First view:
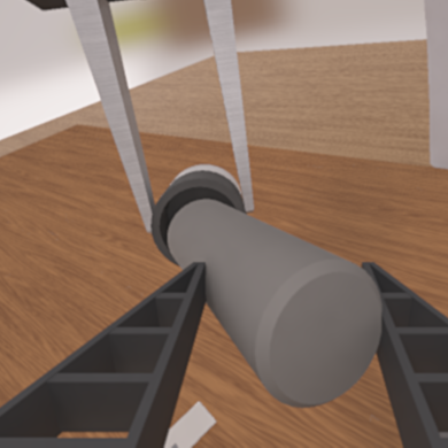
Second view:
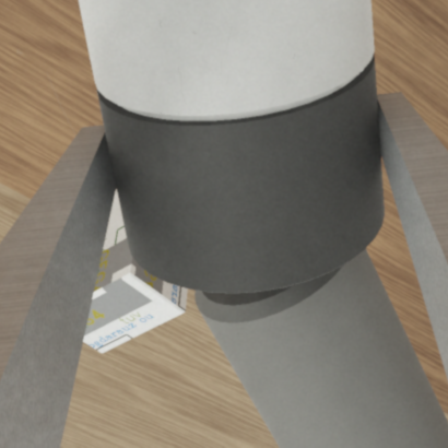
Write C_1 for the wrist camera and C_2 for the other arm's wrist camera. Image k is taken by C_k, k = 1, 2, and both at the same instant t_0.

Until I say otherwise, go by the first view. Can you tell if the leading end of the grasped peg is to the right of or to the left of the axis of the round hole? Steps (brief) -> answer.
Leading end at (203, 233), round hole at (200, 225)
Gap along the axis ≈ 8.0 mm
Pushed straight in, it lands at (204, 228)
Its miss has a component of 4.6 px to the right
Scale that way ≈ 2.23 px/mm
Offset = 4.6 / 2.23 = 2.1 mm
=> right

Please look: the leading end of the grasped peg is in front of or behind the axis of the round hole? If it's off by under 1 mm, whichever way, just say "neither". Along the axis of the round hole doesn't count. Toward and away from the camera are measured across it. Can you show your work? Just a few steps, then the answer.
The first view: leading end at (203, 233), round hole at (200, 225)
The second view: leading end at (269, 252), round hole at (256, 219)
Let g be the gap along the axis, d the offset away from the first view's camera, and s the offset to the right in the first view
s ≈ 2.1 mm
In the first view it looks 3.4 mm out along the axis: 0.28 g + 0.96 d - 0.02 s = 3.4
In the second view it looks 6.0 mm out along the axis: 0.87 g - 0.47 d - 0.16 s = 6.0
Solving: g = 8.0 mm, d = 1.3 mm
=> behind

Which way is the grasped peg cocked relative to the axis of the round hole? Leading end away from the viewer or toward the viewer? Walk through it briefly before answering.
Leading end at (203, 233)
50 mm back along its center line: (244, 267)
If it were straight, that would be at (195, 283)
The difference has a component of 18.8 px toward the viewer
At about 3.09 px/mm, that's 18.8 / 3.09 = 6.1 mm
Its rear end leans asin(6.1 / 50) = 7° that way, so its leading end points away from the viewer
=> away

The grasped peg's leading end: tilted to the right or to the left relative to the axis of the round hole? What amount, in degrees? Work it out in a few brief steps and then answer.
Leading end at (203, 233)
50 mm back along its center line: (244, 267)
If it were straight, that would be at (195, 283)
The difference has a component of 46.0 px to the right
At about 3.24 px/mm, that's 46.0 / 3.24 = 14.2 mm
Its rear end leans asin(14.2 / 50) = 16° that way, so its leading end points to the left
=> 16° left

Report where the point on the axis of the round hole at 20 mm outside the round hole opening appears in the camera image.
(197, 239)

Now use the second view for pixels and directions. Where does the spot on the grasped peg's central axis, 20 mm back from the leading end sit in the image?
(314, 336)

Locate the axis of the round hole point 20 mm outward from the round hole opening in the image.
(269, 316)

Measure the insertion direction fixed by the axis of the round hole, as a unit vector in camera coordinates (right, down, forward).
[-0.09, -0.91, -0.41]

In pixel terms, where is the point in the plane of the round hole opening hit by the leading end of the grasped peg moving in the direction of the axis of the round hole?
(264, 212)

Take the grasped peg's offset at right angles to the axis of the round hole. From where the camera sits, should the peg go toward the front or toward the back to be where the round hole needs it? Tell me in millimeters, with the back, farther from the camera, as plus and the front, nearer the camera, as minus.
-1.9 mm

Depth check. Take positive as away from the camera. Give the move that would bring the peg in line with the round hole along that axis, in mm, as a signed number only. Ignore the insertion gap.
-1.9

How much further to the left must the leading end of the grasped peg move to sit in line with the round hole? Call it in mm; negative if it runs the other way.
1.5

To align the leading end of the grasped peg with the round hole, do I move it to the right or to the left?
left
